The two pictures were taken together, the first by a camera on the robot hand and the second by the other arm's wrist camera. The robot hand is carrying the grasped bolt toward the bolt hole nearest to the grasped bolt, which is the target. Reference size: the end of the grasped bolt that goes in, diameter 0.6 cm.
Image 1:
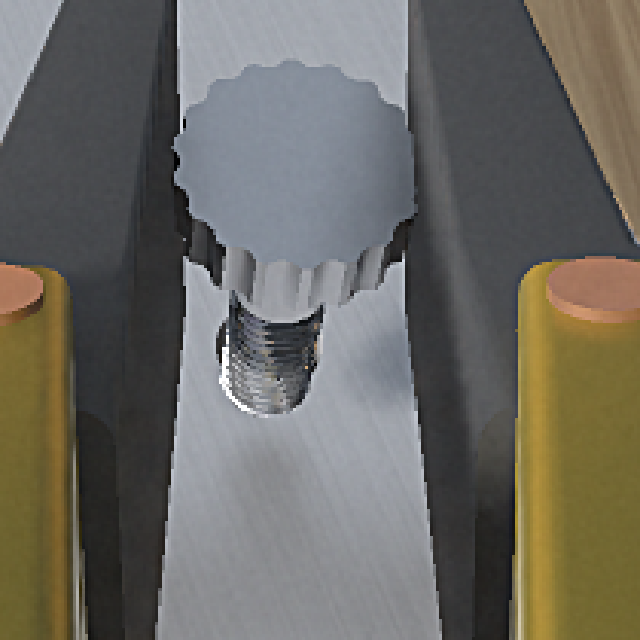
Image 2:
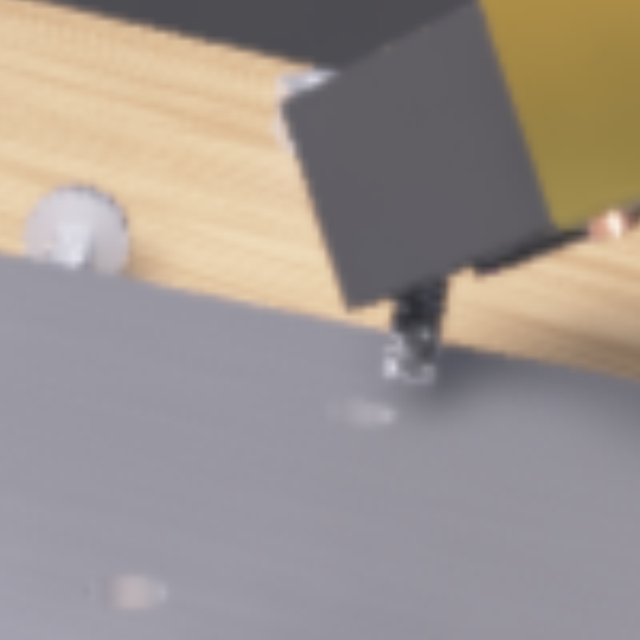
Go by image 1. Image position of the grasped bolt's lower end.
(265, 379)
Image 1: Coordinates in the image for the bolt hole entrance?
(269, 344)
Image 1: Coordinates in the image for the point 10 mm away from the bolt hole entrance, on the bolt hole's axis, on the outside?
(267, 266)
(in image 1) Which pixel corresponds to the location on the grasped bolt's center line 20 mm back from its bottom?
(291, 209)
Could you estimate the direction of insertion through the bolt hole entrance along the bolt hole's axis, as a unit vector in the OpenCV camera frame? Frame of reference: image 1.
[0.01, 0.59, 0.81]
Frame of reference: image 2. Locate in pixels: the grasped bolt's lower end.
(408, 373)
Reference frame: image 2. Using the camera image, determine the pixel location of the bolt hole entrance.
(360, 412)
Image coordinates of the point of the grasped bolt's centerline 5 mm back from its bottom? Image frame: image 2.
(415, 327)
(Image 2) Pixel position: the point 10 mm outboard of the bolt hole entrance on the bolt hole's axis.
(367, 323)
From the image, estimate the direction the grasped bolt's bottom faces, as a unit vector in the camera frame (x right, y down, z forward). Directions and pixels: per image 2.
[-0.14, 0.94, 0.30]
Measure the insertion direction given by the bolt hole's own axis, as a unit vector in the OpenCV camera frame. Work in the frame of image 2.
[-0.07, 0.93, 0.37]
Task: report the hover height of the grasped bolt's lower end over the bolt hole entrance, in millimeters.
6 mm
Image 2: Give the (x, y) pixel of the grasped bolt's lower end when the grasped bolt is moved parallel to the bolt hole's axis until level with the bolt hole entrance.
(403, 431)
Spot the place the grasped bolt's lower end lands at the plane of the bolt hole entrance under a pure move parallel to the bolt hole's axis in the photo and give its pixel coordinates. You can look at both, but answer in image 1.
(266, 427)
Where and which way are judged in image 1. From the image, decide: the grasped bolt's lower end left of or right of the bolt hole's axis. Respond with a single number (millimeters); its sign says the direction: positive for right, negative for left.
0
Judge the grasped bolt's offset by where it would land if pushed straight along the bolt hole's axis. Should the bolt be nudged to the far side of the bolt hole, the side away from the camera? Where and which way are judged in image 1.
Yes
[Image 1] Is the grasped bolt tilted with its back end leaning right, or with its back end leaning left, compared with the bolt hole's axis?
right
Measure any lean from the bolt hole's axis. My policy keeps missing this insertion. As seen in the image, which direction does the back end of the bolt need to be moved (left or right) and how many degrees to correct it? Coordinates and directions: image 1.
Left, 5 degrees
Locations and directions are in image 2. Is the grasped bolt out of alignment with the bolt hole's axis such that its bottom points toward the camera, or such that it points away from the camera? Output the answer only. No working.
toward
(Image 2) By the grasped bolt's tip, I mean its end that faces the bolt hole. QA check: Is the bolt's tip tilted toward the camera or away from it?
The tip is tilted 4° toward the camera.
